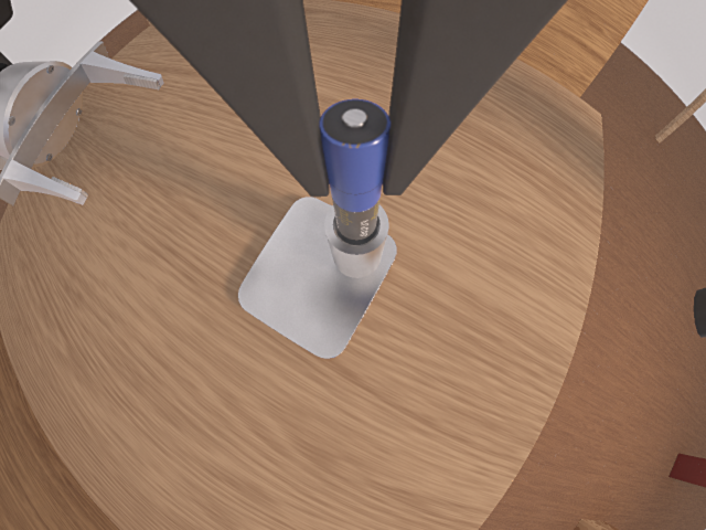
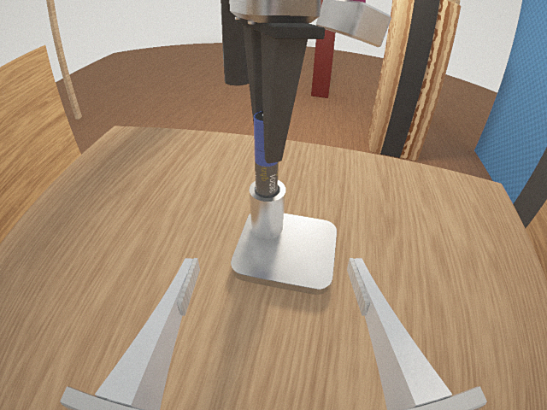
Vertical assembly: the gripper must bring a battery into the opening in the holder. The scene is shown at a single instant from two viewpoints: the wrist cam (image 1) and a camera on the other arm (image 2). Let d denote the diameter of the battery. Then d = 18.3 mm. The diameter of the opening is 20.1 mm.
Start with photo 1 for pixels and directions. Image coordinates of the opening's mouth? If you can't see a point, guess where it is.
(356, 224)

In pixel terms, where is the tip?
(356, 221)

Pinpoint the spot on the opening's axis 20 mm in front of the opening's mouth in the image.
(356, 204)

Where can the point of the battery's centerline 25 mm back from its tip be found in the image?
(356, 194)

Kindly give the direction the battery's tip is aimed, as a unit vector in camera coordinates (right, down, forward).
[0.01, 0.23, 0.97]

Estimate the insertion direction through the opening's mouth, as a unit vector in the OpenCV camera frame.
[0.01, 0.23, 0.97]

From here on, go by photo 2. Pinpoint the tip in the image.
(266, 188)

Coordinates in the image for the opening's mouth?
(267, 189)

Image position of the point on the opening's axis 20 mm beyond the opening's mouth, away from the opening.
(267, 169)

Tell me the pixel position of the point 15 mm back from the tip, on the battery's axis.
(266, 173)

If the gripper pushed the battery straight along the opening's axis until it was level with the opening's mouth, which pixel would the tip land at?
(266, 189)

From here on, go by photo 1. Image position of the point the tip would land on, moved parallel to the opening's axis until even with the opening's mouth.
(356, 222)

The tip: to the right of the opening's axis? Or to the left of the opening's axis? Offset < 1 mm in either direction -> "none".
none
